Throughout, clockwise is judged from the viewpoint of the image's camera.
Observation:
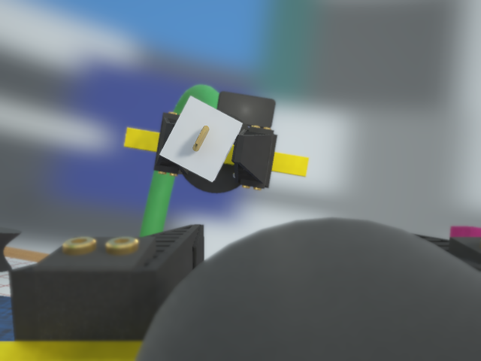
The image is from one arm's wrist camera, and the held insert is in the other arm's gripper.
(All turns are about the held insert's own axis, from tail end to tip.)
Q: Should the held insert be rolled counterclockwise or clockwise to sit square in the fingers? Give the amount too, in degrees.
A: counterclockwise, 18 degrees
